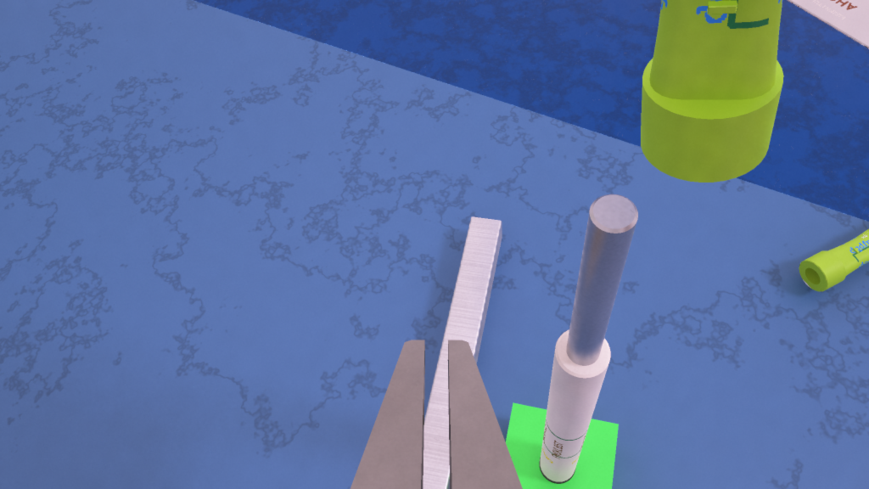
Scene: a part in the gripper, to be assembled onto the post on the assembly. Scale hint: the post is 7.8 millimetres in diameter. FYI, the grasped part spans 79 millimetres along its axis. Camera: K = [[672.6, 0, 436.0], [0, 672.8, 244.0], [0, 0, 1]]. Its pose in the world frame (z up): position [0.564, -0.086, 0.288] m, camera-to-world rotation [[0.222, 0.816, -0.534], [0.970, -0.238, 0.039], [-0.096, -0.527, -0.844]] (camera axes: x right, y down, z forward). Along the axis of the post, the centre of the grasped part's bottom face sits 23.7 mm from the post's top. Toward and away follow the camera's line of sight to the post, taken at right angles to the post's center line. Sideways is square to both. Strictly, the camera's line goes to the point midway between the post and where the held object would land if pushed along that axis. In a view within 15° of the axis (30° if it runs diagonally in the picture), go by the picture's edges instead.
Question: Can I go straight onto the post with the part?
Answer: Not yet. Tilt the part's tail end 9° right and 6° toward the camera, pivoting on its leading end. Shift the part 9 mm left and 3 mm away from the camera. Then guide it straight on.
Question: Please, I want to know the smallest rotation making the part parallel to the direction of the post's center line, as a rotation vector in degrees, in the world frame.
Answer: [-4, 10, 0]
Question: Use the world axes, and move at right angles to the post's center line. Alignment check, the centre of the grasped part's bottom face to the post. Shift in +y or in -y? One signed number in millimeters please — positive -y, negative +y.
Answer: 6
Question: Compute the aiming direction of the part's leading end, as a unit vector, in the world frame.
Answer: [0.17, 0.07, -0.98]
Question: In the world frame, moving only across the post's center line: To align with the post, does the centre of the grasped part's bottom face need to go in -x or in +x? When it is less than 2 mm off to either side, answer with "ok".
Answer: -x
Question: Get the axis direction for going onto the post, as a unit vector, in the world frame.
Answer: [0.00, 0.00, -1.00]
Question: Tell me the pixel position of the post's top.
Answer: (614, 211)
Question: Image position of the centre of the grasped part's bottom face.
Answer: (702, 141)
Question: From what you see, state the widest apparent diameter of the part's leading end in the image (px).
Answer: 128
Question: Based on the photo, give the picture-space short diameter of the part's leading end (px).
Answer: 81
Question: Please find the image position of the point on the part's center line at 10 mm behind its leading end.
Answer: (710, 77)
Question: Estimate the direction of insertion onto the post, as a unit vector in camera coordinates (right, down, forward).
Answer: [0.10, 0.53, 0.84]
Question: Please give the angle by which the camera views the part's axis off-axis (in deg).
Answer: 48
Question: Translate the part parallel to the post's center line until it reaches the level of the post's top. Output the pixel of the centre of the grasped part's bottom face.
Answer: (666, 240)
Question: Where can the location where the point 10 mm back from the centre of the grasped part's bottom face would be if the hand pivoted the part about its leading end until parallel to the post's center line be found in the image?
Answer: (723, 84)
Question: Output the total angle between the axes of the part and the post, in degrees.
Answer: 10
